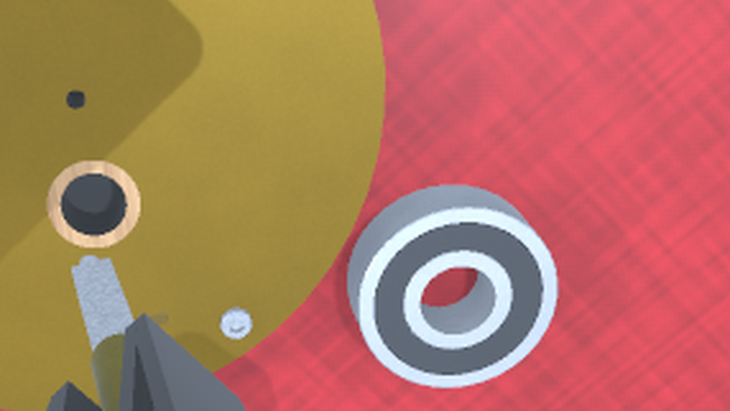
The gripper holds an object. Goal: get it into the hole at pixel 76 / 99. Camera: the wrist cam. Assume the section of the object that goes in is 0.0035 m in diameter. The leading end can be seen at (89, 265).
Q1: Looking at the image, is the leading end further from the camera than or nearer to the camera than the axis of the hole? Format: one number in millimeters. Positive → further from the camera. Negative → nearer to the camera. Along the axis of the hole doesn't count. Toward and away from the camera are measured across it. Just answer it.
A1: 7.3
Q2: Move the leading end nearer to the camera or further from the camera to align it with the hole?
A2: nearer
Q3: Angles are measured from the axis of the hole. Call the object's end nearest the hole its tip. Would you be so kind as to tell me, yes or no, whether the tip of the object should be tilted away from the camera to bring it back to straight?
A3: No
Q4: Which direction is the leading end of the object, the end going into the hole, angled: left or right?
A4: left
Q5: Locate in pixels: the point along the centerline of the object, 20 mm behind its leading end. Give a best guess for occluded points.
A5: (103, 306)
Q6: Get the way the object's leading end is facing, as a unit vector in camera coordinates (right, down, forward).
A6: [-0.11, -0.33, 0.94]
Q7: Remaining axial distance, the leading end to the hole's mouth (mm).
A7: 69.3 mm
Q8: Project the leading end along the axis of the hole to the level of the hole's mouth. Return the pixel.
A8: (93, 134)
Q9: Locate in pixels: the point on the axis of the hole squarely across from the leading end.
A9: (66, 221)
